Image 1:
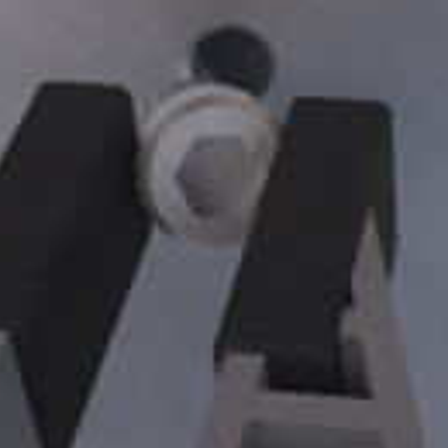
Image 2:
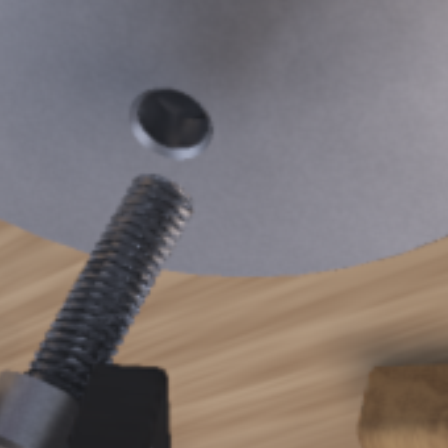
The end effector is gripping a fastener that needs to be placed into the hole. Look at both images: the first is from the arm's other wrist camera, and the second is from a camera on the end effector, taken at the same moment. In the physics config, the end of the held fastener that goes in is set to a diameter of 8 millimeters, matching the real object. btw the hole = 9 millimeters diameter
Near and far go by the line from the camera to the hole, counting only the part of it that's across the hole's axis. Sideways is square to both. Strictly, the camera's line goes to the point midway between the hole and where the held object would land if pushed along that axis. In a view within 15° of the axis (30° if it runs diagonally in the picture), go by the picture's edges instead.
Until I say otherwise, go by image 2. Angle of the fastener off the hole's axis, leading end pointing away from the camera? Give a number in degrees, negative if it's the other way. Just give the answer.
-20
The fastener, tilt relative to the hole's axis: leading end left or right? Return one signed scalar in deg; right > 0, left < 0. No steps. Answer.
4
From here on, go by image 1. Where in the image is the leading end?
[188, 117]
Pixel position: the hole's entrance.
[231, 71]
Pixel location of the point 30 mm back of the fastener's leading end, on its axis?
[213, 165]
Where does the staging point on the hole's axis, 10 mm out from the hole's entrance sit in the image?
[221, 110]
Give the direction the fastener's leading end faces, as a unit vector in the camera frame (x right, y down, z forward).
[-0.32, -0.14, 0.94]
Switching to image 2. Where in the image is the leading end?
[165, 193]
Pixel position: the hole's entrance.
[170, 124]
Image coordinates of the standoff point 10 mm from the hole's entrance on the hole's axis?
[145, 175]
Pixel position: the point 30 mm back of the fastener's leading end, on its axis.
[40, 420]
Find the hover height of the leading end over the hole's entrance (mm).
12.3 mm
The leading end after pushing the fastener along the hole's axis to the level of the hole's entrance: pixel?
[195, 129]
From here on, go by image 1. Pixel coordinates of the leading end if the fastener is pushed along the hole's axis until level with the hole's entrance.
[202, 69]
